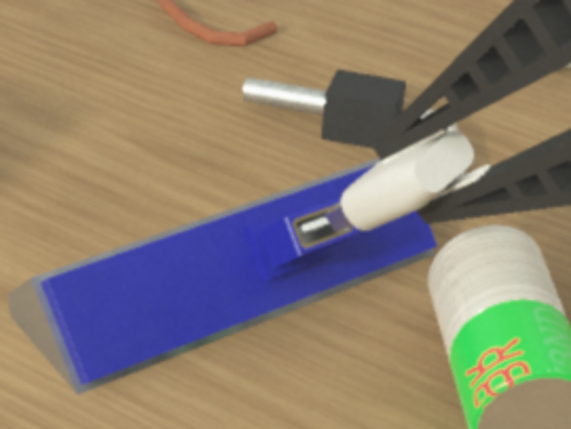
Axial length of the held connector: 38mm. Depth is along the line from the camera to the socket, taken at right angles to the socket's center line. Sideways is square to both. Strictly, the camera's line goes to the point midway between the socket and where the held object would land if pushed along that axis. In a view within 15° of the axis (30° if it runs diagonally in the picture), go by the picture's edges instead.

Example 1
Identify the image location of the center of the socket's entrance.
(323, 225)

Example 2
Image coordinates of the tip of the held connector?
(350, 207)

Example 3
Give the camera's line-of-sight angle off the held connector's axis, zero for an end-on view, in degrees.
28°

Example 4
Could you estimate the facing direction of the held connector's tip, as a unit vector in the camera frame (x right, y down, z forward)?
[-0.34, 0.01, 0.94]

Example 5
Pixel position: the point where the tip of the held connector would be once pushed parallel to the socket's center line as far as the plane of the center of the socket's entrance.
(300, 231)

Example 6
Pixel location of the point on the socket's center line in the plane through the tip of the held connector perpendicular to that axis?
(374, 200)

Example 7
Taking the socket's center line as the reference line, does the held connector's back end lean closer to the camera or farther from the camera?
Closer

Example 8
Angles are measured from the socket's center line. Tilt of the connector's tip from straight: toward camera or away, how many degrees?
Away, 6°

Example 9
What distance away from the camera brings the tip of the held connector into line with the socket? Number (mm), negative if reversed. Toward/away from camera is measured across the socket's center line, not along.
6.0

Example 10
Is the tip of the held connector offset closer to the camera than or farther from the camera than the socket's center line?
Closer

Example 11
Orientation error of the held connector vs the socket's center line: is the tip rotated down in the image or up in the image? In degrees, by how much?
0°

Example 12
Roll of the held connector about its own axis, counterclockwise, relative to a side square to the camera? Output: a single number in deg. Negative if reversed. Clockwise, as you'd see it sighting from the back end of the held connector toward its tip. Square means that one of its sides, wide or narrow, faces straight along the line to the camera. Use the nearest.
13

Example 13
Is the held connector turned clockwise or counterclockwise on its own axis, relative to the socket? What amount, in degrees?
Counterclockwise, 18°

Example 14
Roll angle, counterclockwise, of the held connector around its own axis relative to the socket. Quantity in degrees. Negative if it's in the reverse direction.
18
